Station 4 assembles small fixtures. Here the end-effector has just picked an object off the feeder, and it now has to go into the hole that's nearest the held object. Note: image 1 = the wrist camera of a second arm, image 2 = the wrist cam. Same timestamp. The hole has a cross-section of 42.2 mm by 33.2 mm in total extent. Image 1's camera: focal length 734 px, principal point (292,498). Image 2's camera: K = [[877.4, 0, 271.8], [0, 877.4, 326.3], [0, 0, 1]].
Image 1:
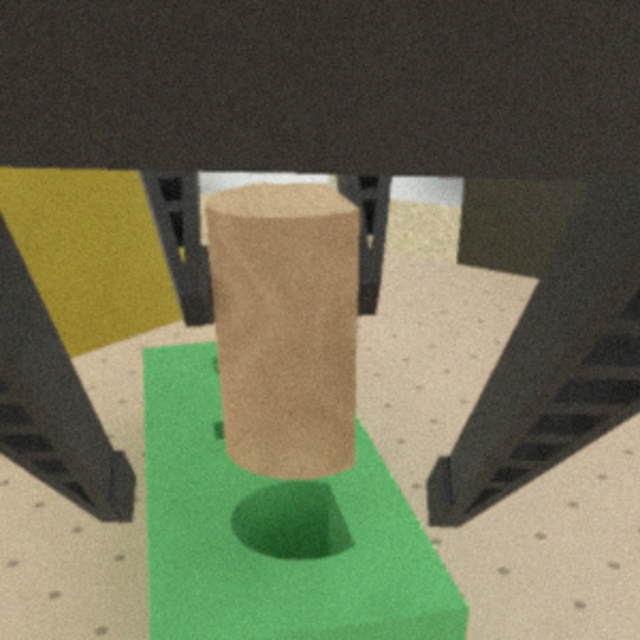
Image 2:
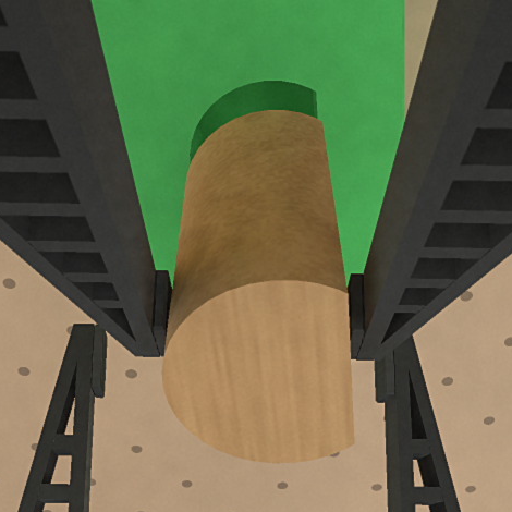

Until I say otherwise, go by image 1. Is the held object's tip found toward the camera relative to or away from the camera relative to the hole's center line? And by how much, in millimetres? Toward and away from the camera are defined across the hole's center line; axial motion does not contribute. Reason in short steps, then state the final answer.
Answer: Image 1: tip at (299,441), hole at (301,517)
Image 2: tip at (275,194), hole at (272,160)
Let g be the gap along the axis, d the offset away from image 1's camera, and s the offset to the right in image 1
s ≈ 0.0 mm
In image 1 it looks 21.5 mm out along the axis: 0.83 g + 0.56 d = 21.5
In image 2 it looks 7.9 mm out along the axis: 0.45 g - 0.89 d + 0.11 s = 7.9
Solving: g = 23.8 mm, d = 3.1 mm
Answer: away, 3.1 mm
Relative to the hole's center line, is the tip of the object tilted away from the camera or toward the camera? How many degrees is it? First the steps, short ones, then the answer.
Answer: Tip at (299,441)
50 mm back along its center line: (294,262)
If it were straight, that would be at (294,262)
The difference has a component of 0.0 px toward the camera
At about 1.09 px/mm, that's 0.0 / 1.09 = 0.0 mm
Its rear end leans asin(0.0 / 50) = 0° that way
Answer: 0°
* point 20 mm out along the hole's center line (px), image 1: (299,458)
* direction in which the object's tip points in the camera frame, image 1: [0.03, 0.84, 0.54]
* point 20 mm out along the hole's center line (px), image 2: (273,198)
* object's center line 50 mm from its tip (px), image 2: (280,326)
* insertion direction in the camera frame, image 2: [-0.02, -0.61, 0.79]
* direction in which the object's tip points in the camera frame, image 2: [-0.02, -0.61, 0.79]
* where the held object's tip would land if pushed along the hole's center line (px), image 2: (273,148)
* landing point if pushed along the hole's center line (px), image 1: (301,511)
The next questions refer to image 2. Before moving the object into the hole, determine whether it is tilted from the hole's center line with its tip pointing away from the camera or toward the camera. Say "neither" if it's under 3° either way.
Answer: neither
